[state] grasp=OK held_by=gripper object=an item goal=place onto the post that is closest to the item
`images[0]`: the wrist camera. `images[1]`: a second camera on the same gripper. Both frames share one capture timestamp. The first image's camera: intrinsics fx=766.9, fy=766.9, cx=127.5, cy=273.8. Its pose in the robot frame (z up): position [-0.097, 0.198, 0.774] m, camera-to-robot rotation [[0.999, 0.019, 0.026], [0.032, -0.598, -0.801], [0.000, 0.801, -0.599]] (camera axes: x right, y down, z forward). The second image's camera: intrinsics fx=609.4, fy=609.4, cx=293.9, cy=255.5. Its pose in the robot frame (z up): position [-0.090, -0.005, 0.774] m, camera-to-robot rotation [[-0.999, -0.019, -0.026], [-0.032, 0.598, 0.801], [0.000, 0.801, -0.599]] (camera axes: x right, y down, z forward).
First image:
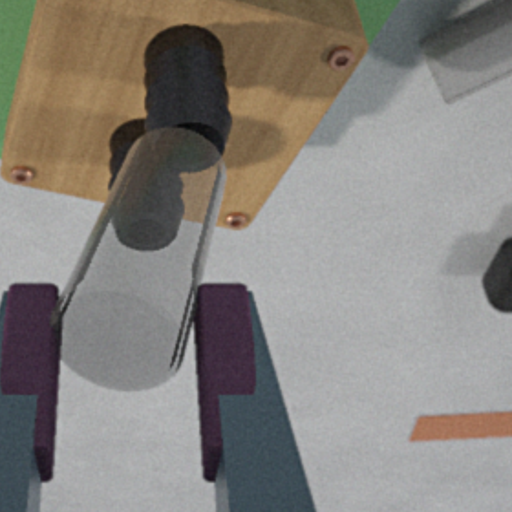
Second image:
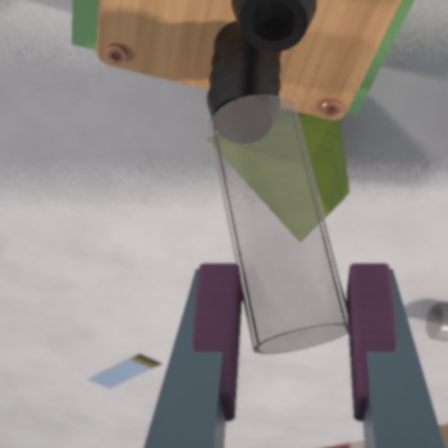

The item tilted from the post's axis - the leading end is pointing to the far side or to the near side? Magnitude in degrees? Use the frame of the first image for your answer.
18° to the far side

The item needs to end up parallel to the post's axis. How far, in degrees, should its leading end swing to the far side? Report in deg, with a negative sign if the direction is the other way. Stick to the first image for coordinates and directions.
-18

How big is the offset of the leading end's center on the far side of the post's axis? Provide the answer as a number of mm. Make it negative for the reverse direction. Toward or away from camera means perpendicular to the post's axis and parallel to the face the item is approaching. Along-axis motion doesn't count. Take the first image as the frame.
3.0

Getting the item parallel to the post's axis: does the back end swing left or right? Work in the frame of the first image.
right

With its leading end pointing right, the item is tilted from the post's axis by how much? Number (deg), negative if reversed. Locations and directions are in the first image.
11
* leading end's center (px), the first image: (175, 173)
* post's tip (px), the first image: (189, 148)
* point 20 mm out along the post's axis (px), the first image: (195, 225)
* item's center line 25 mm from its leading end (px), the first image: (151, 242)
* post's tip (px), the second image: (242, 121)
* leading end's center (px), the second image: (252, 121)
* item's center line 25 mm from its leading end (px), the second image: (275, 219)
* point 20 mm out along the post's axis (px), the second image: (237, 183)
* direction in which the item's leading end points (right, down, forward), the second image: [-0.22, -0.92, 0.33]
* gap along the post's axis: 3.7 mm
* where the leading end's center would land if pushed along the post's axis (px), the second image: (253, 110)
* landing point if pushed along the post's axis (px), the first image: (174, 160)

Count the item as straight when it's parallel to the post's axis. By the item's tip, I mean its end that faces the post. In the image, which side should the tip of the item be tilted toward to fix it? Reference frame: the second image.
Right
